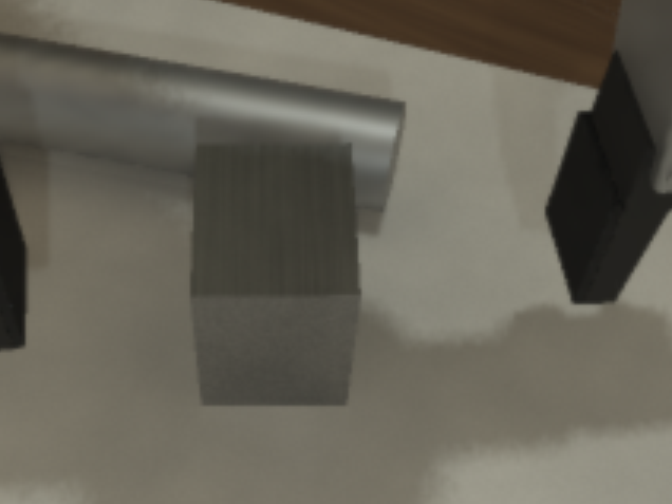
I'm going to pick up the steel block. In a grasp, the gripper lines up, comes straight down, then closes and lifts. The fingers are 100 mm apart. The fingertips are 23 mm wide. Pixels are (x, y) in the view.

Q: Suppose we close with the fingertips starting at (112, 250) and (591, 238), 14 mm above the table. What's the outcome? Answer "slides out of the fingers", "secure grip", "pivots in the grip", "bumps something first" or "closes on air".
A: secure grip
